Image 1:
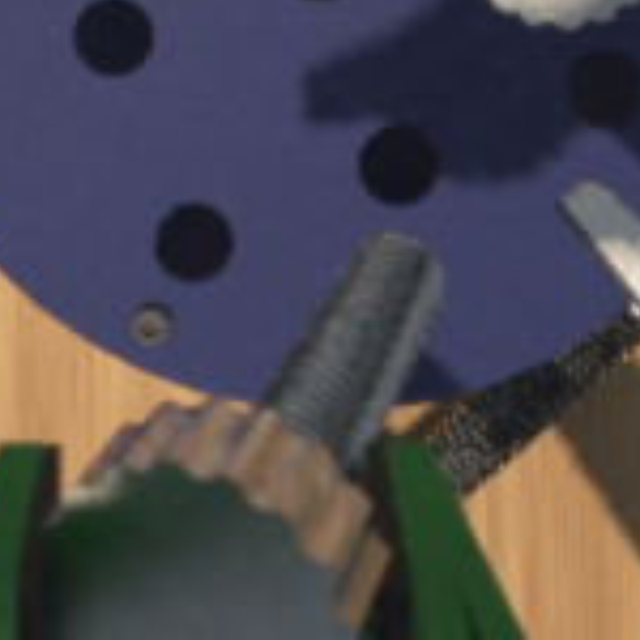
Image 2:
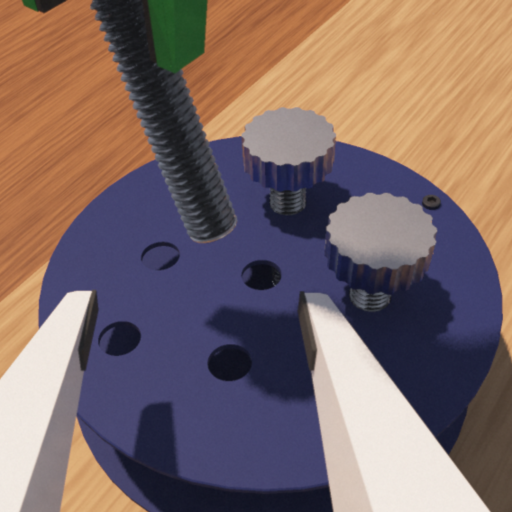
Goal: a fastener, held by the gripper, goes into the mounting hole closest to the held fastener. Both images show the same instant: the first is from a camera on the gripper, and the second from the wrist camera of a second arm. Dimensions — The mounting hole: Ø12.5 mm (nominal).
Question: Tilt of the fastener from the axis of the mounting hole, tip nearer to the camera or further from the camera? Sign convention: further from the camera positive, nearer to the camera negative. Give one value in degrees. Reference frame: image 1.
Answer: 4
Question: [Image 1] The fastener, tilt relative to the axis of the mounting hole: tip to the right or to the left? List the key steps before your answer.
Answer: Tip at (397, 279)
50 mm back along its center line: (261, 517)
If it were straight, that would be at (448, 543)
The difference has a component of 180.0 px to the left
At about 11.33 px/mm, that's 180.0 / 11.33 = 15.9 mm
Its back end leans asin(15.9 / 50) = 19° that way, so its tip points to the right
So: right
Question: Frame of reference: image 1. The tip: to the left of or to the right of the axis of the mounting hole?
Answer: left
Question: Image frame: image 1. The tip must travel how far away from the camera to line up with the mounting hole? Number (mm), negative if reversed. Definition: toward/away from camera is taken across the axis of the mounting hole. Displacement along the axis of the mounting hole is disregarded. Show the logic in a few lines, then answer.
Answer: Image 1: tip at (397, 279), mounting hole at (399, 166)
Image 2: tip at (213, 228), mounting hole at (229, 362)
Let g be the gap along the axis, d the offset away from image 1's camera, and s the offset to the right in image 1
s ≈ -3.3 mm
In image 1 it looks 12.3 mm out along the axis: 0.37 g + 0.93 d + 0.02 s = 12.3
In image 2 it looks 30.8 mm out along the axis: 0.56 g - 0.71 d - 0.43 s = 30.8
Solving: g = 46.1 mm, d = -5.0 mm
So: 5.0
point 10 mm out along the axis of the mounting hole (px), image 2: (227, 341)
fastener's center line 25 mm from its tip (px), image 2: (173, 129)
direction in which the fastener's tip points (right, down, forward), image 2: [0.30, 0.72, 0.62]
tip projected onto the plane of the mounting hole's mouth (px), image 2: (226, 345)
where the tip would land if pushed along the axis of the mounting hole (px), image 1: (370, 139)
